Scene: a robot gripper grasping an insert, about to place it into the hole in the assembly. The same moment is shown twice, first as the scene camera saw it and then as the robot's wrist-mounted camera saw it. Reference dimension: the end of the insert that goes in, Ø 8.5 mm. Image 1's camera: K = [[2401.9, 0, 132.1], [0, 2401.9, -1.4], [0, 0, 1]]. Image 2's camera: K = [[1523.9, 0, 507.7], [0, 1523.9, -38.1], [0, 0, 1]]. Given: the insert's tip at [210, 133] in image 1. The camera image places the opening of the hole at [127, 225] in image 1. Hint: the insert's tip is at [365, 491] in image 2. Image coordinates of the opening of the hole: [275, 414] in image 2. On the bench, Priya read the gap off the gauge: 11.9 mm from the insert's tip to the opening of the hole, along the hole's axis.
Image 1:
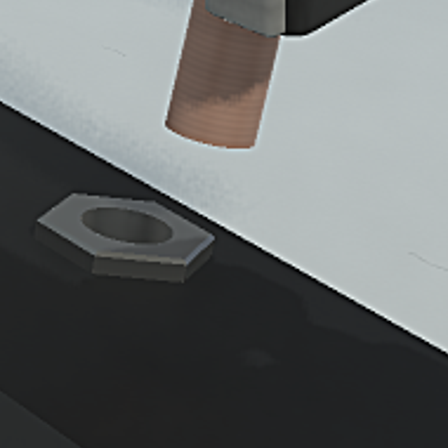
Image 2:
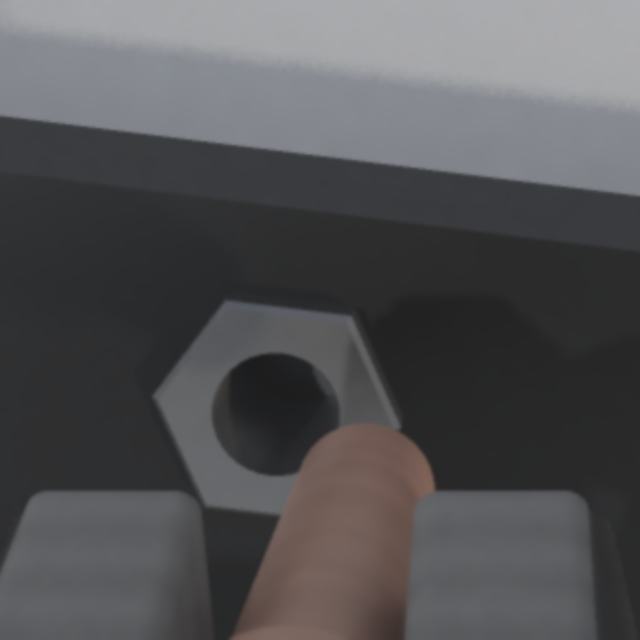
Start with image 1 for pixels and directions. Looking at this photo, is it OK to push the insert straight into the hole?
No. Tilt the insert's tail end 2° left and 4° towards the camera, pivoting on its leading end. Move the insert 0.59 cm left and 0.44 cm away from the camera. Then guide it straight in.
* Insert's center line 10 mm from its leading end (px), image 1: [234, 28]
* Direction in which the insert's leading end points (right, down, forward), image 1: [-0.21, 0.96, 0.20]
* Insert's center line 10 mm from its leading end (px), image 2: [345, 562]
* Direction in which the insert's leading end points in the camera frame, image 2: [0.02, -0.04, 1.00]
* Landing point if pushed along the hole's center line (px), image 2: [382, 412]
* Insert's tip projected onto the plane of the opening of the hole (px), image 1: [186, 253]
